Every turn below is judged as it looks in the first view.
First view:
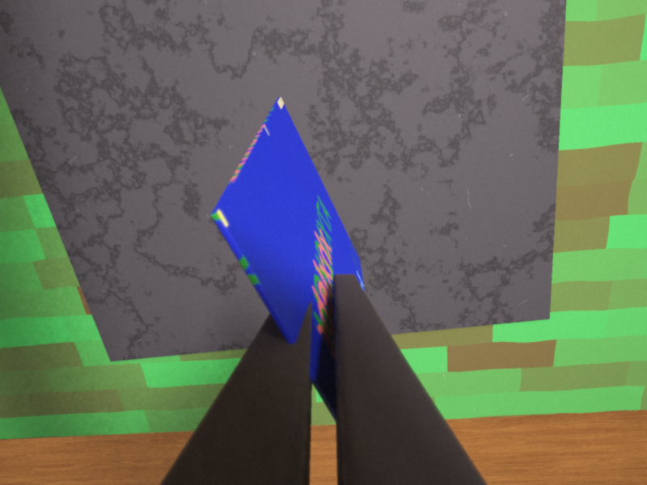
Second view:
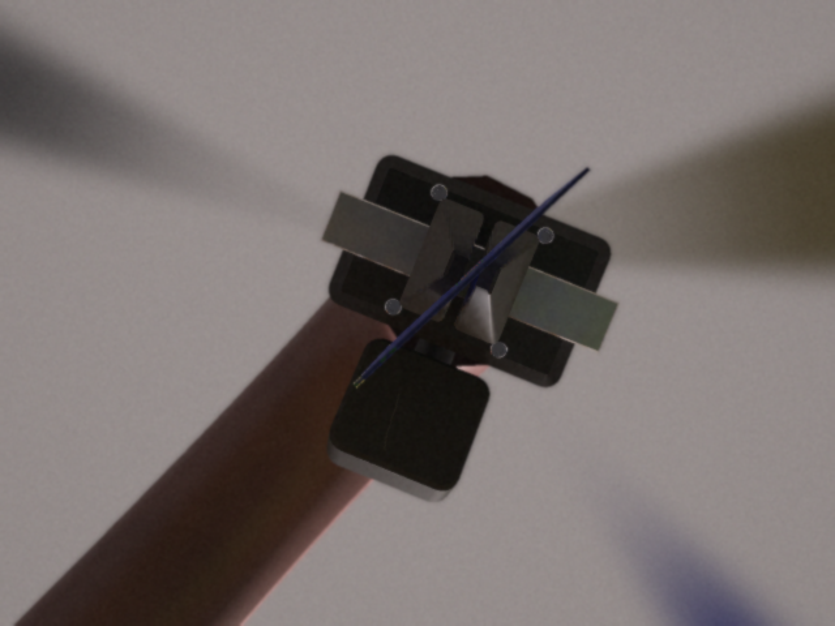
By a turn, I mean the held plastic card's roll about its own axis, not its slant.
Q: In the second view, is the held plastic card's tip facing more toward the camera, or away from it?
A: toward
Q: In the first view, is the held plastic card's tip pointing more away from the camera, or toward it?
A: away
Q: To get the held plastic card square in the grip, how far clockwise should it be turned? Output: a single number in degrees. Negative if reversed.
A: 25
